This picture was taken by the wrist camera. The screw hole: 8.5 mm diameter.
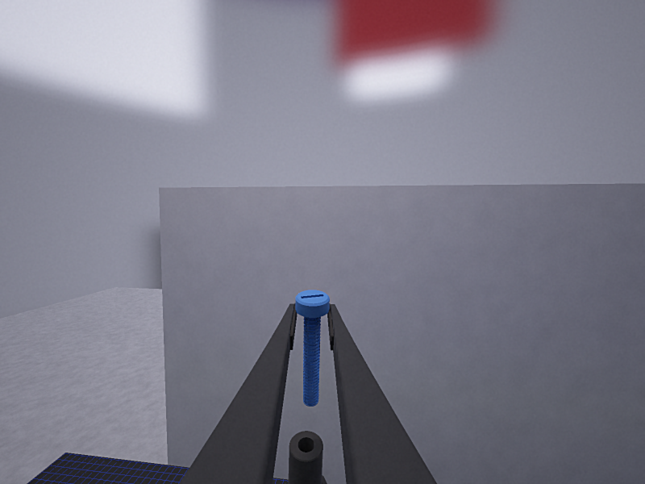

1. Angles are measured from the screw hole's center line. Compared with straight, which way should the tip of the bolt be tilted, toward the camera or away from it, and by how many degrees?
Toward the camera, 6°
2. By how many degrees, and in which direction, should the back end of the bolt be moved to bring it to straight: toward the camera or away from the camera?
6°, away from the camera
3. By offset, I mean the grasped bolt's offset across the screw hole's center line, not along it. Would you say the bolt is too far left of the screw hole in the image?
No
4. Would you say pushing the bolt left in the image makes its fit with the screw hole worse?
No
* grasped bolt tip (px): [310, 400]
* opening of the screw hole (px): [306, 444]
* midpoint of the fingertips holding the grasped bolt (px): [312, 308]
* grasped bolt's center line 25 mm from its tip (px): [311, 357]
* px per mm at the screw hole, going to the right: 2.0
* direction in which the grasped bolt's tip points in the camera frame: [-0.02, 0.97, 0.24]
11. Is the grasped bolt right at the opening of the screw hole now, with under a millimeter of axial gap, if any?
no
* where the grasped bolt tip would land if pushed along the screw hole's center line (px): [309, 444]
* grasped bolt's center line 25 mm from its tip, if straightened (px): [312, 353]
